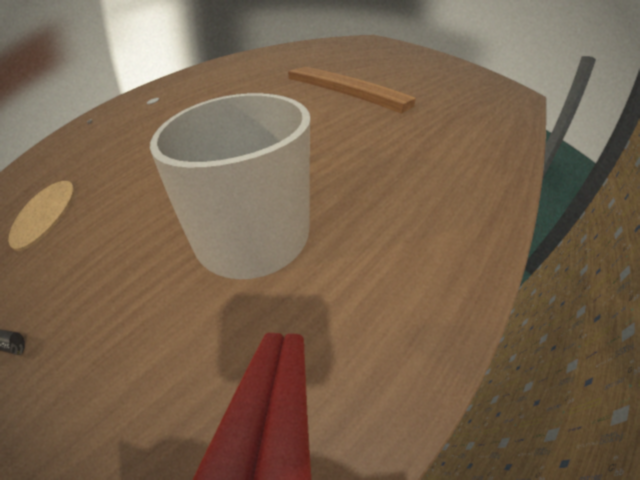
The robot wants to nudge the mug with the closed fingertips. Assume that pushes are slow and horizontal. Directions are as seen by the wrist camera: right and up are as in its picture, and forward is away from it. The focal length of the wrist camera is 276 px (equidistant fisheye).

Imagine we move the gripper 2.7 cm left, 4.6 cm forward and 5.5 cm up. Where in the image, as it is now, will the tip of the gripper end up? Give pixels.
[243, 203]

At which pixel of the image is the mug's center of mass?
[239, 184]

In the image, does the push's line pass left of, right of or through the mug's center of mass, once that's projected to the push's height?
Through it

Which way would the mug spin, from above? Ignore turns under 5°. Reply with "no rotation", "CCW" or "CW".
no rotation
